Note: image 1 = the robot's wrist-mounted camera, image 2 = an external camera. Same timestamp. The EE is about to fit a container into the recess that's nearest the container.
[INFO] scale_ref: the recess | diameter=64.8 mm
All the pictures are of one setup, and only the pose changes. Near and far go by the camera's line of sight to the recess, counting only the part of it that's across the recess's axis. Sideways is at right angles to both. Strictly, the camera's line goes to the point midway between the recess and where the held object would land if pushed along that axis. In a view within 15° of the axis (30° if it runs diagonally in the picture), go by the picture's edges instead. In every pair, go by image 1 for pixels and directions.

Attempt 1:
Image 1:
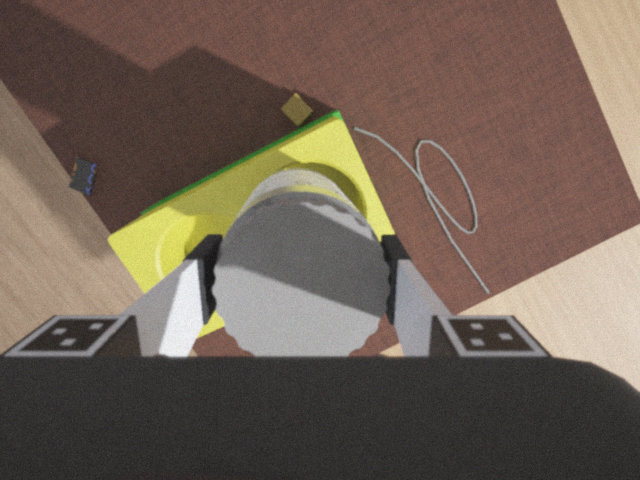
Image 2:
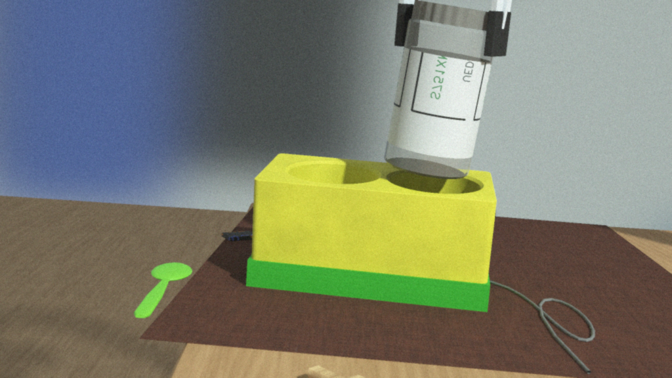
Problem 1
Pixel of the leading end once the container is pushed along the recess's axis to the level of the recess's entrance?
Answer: [298, 216]

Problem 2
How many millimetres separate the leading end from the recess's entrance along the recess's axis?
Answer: 8 mm

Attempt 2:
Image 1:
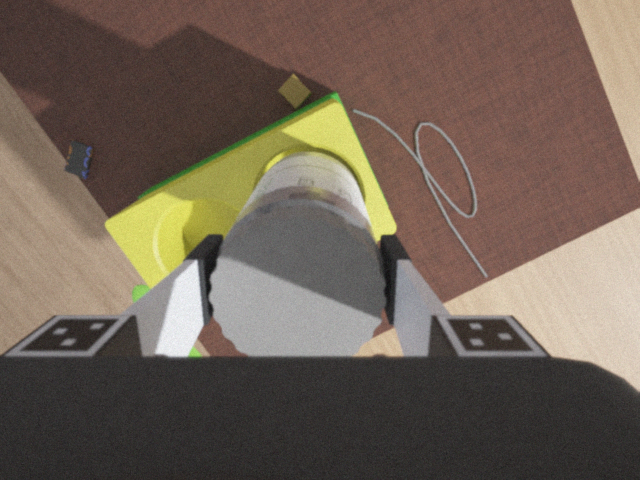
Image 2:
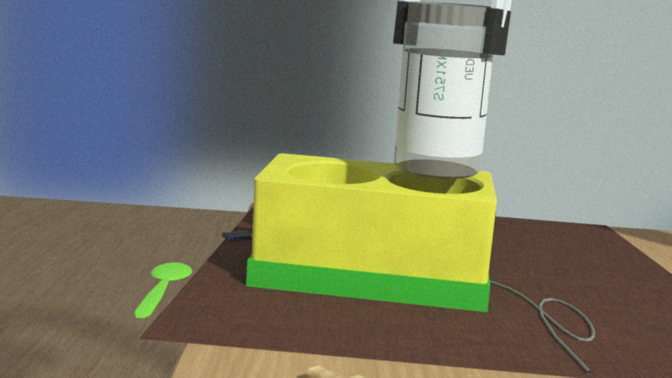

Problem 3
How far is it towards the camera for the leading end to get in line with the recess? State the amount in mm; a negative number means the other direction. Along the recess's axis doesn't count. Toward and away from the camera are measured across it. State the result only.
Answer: -1

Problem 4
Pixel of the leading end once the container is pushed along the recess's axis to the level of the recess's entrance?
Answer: [309, 199]

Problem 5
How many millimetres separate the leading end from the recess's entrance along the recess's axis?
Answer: 9 mm

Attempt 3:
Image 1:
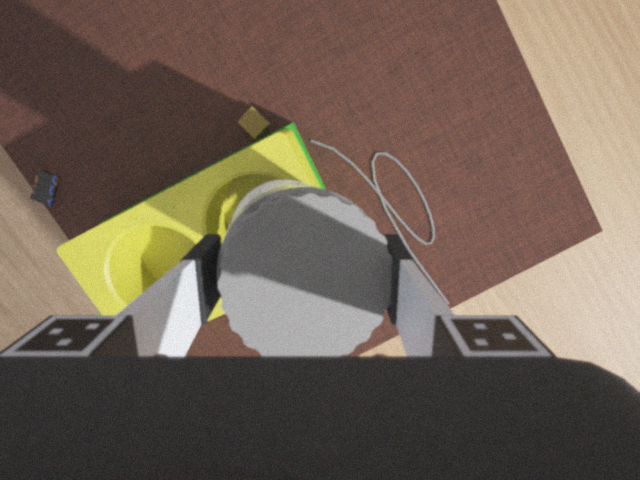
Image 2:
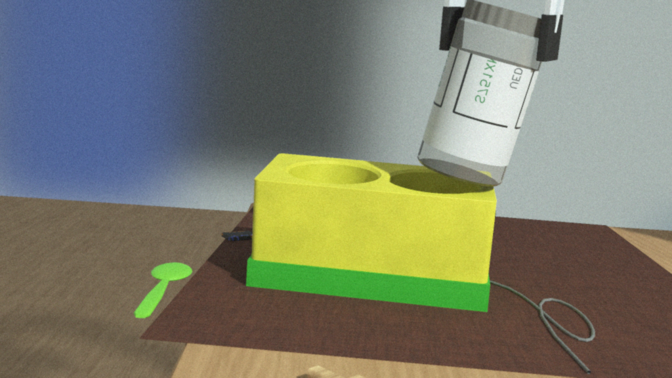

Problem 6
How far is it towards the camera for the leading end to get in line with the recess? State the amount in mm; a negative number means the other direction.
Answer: -8

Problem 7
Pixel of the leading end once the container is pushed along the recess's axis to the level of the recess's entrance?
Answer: [285, 226]

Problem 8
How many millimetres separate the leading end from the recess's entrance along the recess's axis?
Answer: 10 mm

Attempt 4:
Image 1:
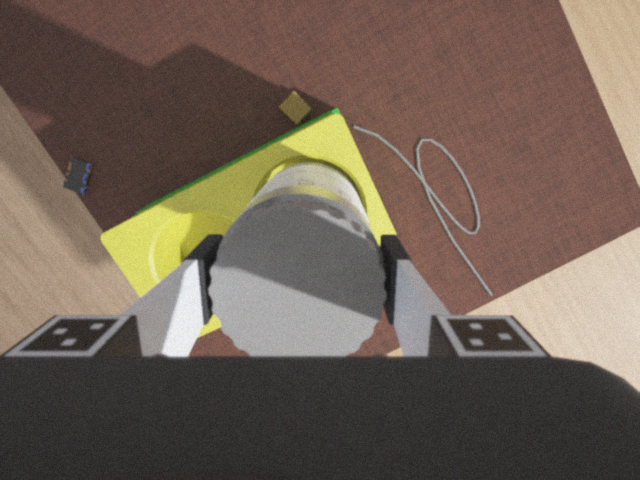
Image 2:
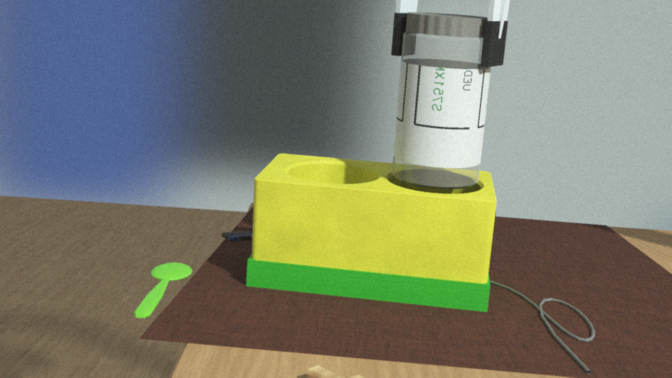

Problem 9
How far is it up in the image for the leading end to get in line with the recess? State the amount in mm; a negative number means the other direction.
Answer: 0

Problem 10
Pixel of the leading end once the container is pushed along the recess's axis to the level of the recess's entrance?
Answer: [309, 213]

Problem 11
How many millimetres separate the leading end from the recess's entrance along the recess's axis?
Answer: 1 mm

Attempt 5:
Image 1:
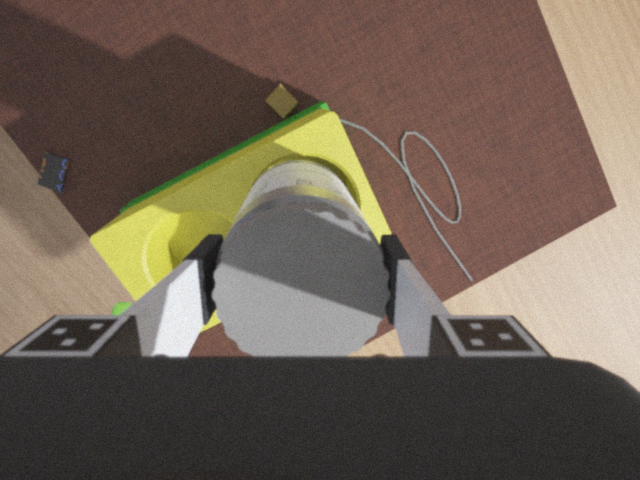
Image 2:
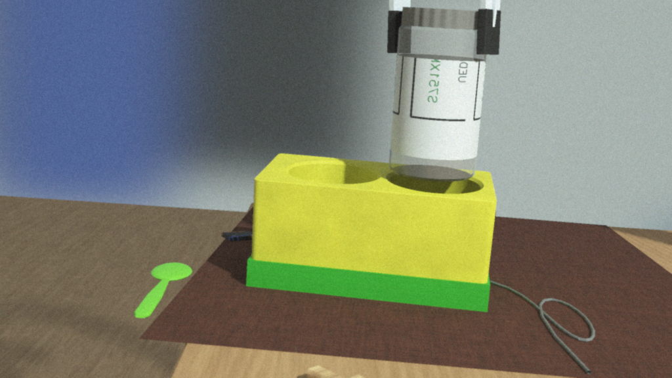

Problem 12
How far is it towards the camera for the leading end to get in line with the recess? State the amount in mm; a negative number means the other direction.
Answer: -1

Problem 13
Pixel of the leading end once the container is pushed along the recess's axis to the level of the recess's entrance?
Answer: [298, 209]

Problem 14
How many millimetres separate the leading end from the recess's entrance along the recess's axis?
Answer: 5 mm

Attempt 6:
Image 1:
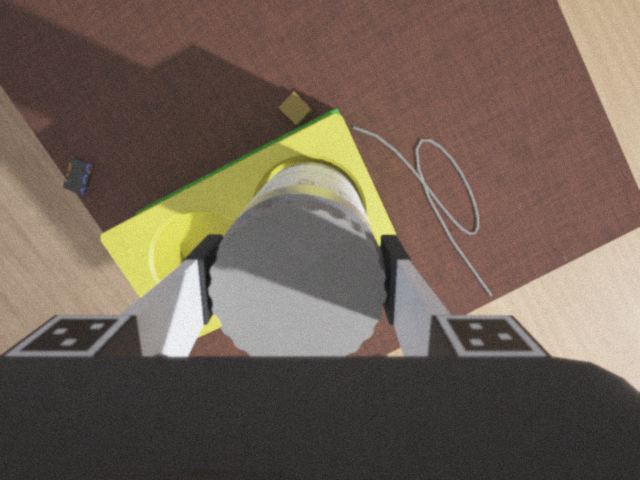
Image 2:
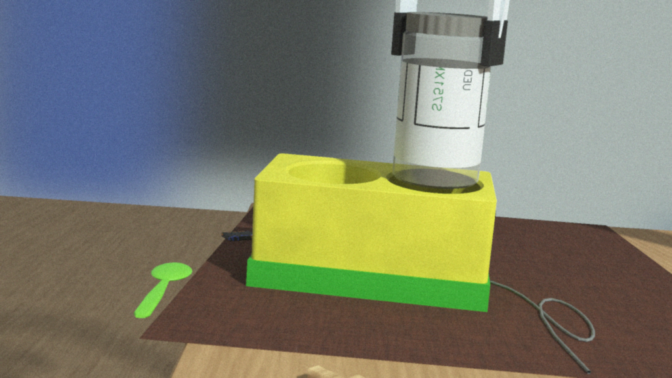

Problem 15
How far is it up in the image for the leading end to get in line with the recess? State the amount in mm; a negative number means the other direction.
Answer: 0

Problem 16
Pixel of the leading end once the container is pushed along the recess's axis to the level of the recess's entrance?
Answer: [309, 213]

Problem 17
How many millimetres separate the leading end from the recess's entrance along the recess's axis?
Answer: 2 mm
